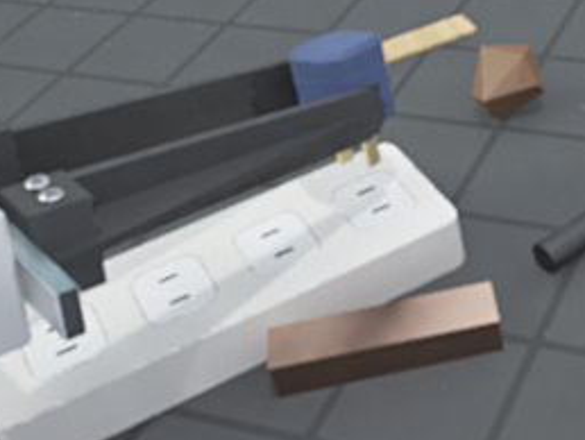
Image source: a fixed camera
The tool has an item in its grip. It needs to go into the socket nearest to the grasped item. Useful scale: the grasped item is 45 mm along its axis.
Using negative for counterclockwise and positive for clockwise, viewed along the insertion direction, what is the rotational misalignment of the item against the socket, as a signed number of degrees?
-29.0°

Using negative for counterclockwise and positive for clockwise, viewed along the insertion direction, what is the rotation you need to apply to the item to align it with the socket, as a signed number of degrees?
+29.0°

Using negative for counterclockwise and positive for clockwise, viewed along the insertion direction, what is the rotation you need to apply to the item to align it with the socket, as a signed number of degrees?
+29.0°

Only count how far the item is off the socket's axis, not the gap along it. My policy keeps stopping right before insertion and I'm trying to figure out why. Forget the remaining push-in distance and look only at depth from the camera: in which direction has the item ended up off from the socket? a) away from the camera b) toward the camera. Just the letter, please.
a

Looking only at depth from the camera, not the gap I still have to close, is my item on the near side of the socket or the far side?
It's on the far side.

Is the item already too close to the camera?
No

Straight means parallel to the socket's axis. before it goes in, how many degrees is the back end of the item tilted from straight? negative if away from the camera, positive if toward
-14.6°

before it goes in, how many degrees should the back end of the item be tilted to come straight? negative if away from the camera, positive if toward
+14.6°

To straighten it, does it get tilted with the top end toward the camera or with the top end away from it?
Top toward

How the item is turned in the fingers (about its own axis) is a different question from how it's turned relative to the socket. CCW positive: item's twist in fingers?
+14.8°

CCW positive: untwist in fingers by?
-14.8°

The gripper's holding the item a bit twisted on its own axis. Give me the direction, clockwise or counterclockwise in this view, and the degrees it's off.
Counterclockwise, 14.8°
